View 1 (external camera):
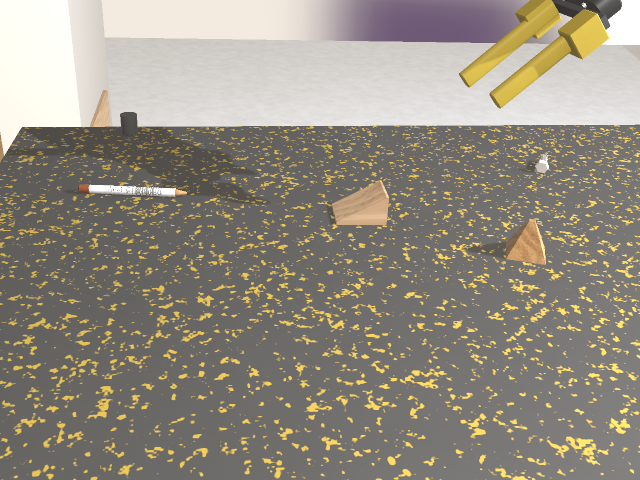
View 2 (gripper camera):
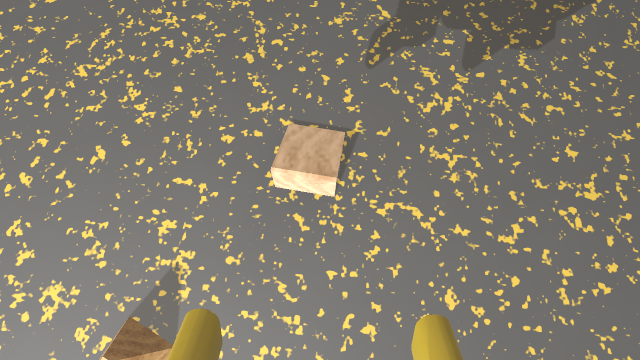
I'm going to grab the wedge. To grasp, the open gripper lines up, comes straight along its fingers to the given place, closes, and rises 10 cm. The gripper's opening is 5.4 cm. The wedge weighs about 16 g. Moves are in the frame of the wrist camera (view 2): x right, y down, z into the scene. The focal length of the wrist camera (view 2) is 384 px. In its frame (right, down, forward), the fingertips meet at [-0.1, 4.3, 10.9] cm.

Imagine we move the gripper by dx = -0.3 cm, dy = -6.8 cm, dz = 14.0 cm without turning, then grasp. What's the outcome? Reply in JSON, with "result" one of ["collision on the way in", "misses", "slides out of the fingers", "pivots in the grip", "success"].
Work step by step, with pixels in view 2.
Open fingertips: [272, 140] and [355, 142]
Their height above the table: 1.0 cm
Way in: clear.
The fingers overlap it by 3.7 cm from their tips.
Width at the pads: 4.1 cm
Once gripped, the pads press on it head-on.
Weight: about 16 g
Center of mass: [309, 162]
The pads can hold that.
Answer: {"result": "success"}

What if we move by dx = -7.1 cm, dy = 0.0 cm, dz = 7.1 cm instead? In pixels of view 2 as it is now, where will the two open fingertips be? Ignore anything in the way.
[109, 270] and [224, 273]

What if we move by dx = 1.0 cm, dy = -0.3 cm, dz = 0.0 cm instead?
[257, 317] and [447, 322]

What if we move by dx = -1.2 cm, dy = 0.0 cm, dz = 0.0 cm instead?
[180, 329] and [370, 333]

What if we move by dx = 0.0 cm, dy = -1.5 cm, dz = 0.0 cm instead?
[222, 277] and [412, 282]
